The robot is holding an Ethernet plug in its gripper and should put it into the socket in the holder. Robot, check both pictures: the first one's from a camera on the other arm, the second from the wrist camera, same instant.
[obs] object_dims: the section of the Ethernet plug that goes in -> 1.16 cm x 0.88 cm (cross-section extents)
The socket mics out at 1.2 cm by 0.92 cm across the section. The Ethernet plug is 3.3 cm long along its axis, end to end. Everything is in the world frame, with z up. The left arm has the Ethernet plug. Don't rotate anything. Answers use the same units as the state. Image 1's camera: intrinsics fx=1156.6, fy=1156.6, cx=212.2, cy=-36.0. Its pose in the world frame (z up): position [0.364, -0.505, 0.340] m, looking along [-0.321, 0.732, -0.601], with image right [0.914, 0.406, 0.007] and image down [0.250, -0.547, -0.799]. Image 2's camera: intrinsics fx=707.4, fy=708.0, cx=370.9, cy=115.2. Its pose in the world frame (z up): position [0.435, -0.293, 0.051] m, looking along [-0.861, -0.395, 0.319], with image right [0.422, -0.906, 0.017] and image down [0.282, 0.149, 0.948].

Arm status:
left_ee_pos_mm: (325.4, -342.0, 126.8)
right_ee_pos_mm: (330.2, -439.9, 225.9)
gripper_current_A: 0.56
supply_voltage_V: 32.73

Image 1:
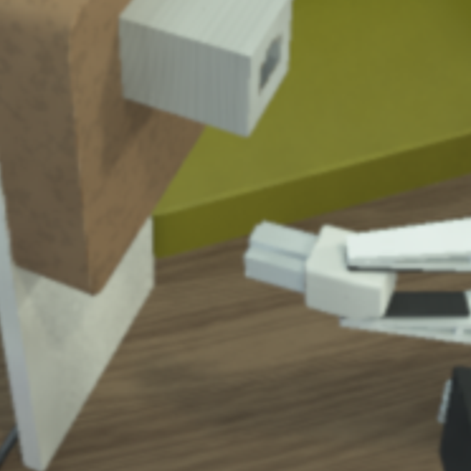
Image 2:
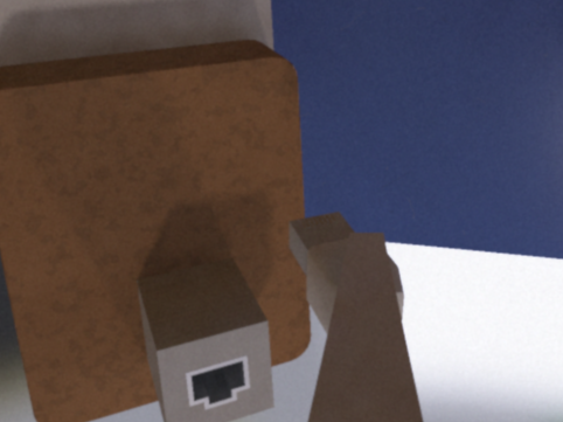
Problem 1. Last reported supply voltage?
32.73 V

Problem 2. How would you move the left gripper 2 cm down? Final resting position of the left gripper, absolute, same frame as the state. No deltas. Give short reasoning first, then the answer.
Now at (325.4, -342.0, 126.8)
Move by (0.0, 0.0, -20.0)
x: 325.4 + 0.0 = 325.4
y: -342.0 + 0.0 = -342.0
z: 126.8 - 20.0 = 106.8
Answer: (325.4, -342.0, 106.8)
